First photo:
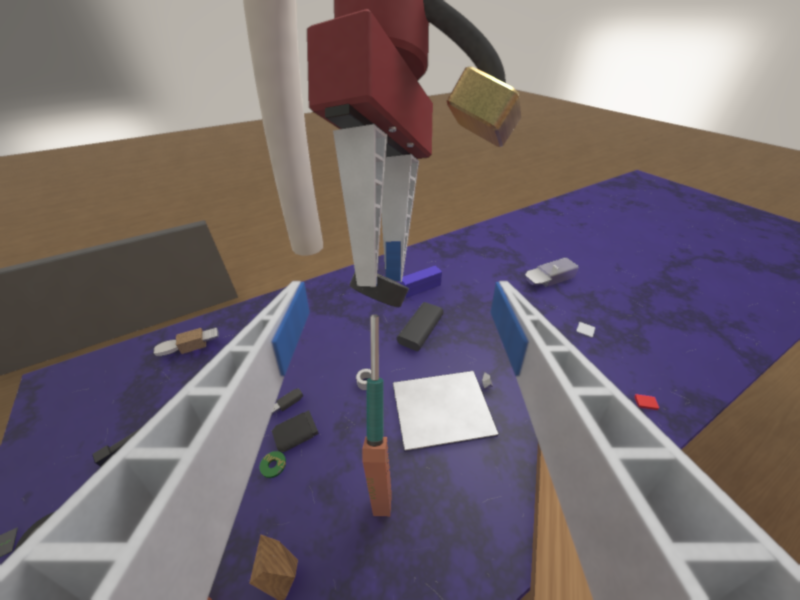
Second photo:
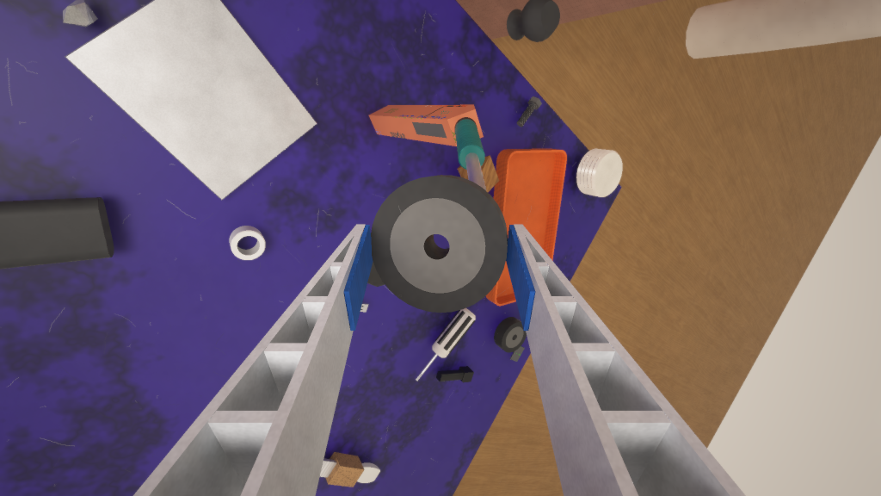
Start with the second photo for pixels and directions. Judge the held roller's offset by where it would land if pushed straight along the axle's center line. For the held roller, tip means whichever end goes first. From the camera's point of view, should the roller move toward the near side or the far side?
Toward the near side.
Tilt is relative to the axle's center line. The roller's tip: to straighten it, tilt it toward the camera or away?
Toward, by 22°.
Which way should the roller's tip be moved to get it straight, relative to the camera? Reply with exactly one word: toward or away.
toward
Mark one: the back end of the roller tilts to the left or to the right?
left
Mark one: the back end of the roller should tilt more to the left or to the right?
right
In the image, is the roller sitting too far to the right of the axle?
No
